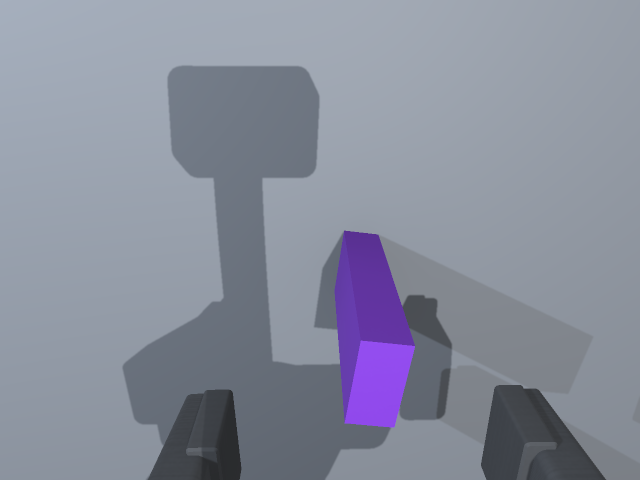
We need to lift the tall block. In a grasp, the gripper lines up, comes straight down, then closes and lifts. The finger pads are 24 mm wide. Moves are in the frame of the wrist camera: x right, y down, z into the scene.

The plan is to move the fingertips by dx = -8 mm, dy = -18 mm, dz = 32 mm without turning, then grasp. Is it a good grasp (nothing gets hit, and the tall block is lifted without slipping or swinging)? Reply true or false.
true
